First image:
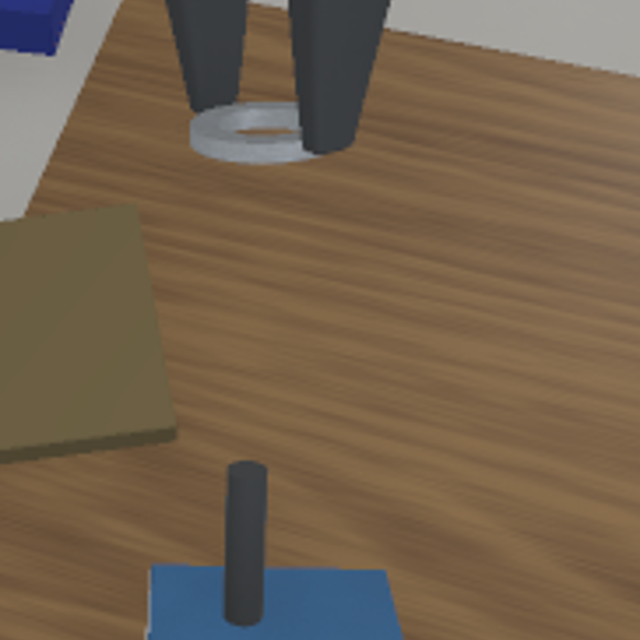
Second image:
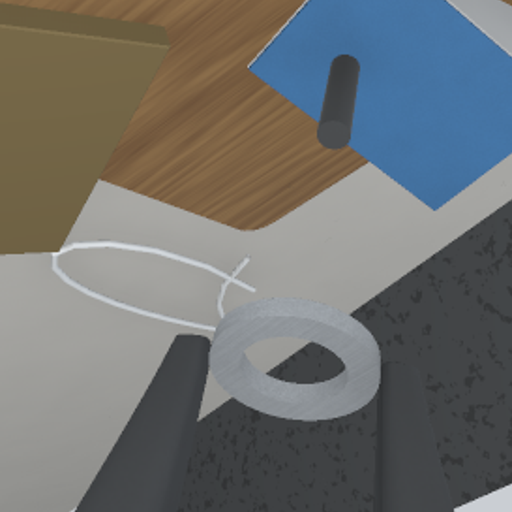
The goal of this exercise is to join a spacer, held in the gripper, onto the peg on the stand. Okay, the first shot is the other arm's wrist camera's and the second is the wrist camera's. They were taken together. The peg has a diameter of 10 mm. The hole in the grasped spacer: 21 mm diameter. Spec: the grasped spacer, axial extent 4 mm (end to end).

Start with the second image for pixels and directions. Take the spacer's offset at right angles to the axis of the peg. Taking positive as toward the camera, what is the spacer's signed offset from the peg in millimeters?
+2.3 mm
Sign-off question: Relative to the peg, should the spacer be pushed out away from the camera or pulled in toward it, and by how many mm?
Out away from the camera, 2.3 mm
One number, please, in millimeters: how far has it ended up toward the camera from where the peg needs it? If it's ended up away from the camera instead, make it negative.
+2.3 mm
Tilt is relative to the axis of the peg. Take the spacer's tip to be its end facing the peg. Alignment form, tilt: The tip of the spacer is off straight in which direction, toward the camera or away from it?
The tip is off straight by 3° toward the camera.
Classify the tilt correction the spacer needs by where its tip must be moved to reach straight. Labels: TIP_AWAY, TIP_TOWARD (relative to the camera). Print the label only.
TIP_AWAY
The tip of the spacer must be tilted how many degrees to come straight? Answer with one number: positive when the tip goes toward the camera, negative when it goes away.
-3°
